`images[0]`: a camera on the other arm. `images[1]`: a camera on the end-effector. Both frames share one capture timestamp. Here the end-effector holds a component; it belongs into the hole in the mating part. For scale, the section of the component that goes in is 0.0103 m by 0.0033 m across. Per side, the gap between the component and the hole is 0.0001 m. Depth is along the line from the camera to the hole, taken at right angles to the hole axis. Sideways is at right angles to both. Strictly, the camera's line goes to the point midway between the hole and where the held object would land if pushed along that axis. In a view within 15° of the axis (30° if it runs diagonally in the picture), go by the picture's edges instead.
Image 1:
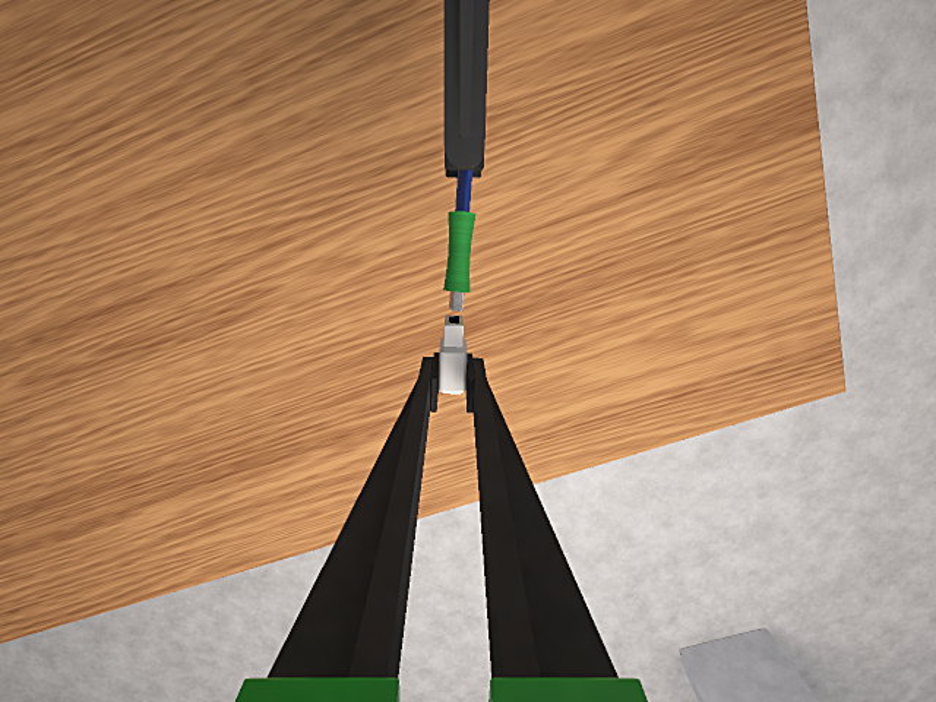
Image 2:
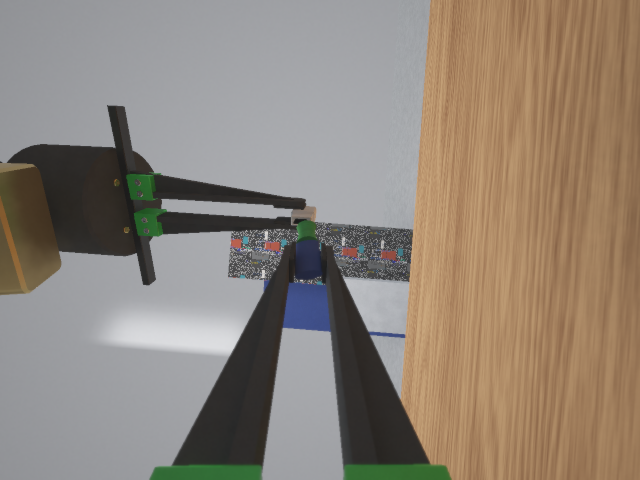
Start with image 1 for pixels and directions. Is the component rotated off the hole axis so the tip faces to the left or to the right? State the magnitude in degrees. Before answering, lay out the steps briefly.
Tip at (455, 309)
30 mm back along its center line: (461, 217)
If it were straight, that would be at (457, 217)
The difference has a component of 4.2 px to the right
At about 3.11 px/mm, that's 4.2 / 3.11 = 1.4 mm
Its tail end leans asin(1.4 / 30) = 3° that way, so its tip points to the left
=> 3° left
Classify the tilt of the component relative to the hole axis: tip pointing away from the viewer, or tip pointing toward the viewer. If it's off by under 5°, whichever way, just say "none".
toward
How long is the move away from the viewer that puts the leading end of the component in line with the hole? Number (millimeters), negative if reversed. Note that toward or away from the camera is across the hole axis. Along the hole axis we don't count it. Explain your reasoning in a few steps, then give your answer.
Image 1: tip at (455, 309), hole at (454, 319)
Image 2: tip at (306, 223), hole at (301, 221)
Let g be the gap along the axis, d the offset away from image 1's camera, and s the offset to the right in image 1
s ≈ 0.3 mm
In image 1 it looks 3.4 mm out along the axis: 0.97 g + 0.25 d = 3.4
In image 2 it looks 3.6 mm across the axis (right is positive): 0.93 d + 0.36 s = 3.6
Solving: g = 2.5 mm, d = 3.8 mm
=> -3.8
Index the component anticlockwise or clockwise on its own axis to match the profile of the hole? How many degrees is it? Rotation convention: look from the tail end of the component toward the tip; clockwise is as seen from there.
10° clockwise
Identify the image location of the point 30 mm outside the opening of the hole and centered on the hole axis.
(456, 226)
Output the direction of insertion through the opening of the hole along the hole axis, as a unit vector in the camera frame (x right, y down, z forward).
[-0.03, 0.95, 0.32]
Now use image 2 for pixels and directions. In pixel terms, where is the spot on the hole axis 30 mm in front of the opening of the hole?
(294, 237)
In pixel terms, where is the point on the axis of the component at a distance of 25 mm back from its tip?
(307, 239)
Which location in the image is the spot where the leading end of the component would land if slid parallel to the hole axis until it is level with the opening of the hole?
(306, 222)
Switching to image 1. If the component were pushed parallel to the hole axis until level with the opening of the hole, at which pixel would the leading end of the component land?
(455, 316)
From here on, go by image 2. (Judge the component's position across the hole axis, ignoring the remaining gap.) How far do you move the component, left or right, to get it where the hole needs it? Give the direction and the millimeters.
3.6 mm left
